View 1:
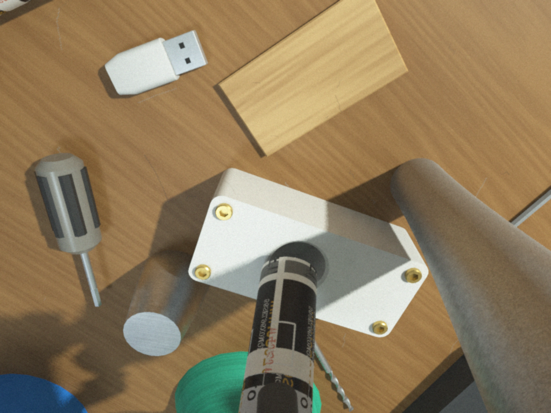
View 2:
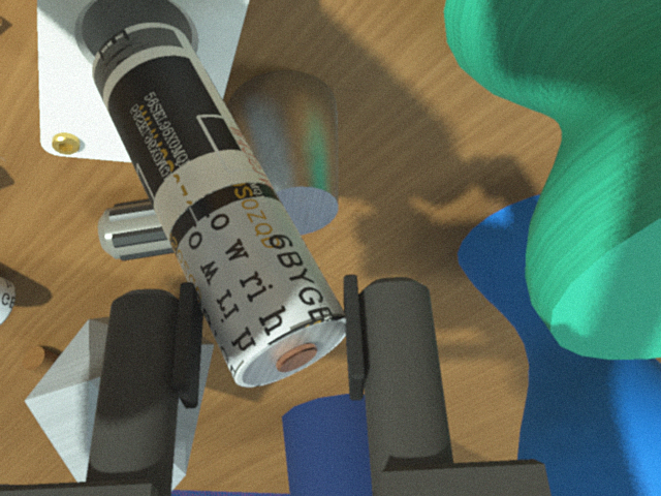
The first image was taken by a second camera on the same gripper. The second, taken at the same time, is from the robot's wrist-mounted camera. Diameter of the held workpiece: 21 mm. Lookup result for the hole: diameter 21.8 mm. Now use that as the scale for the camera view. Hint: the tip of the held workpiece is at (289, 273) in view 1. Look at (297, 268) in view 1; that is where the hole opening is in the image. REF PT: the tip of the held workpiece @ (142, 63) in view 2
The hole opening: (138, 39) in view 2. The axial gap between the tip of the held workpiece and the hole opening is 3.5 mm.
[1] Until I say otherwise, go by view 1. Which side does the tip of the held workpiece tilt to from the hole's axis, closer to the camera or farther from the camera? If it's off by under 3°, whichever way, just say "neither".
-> Closer
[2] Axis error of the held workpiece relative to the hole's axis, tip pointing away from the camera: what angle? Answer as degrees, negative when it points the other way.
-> -19
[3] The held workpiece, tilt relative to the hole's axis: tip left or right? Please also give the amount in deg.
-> Right, 6°
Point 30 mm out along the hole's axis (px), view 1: (299, 322)
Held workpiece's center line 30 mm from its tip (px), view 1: (281, 350)
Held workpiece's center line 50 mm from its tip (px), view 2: (244, 257)
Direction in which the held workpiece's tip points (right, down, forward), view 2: [-0.47, -0.79, 0.40]
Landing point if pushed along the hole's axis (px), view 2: (142, 51)
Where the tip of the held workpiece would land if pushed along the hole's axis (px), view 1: (289, 268)
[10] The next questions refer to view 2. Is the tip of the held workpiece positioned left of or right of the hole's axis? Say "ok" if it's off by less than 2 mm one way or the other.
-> ok
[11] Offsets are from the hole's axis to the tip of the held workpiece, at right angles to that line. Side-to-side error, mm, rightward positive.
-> 0.9 mm
